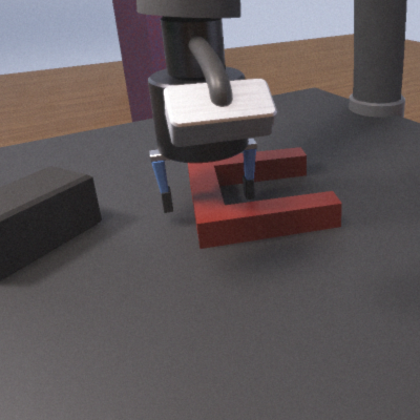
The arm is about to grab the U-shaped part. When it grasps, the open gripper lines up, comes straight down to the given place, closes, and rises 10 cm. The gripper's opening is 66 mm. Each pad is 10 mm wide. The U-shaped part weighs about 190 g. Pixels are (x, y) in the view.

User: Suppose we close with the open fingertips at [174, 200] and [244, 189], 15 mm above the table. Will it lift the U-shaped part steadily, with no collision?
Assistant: Yes
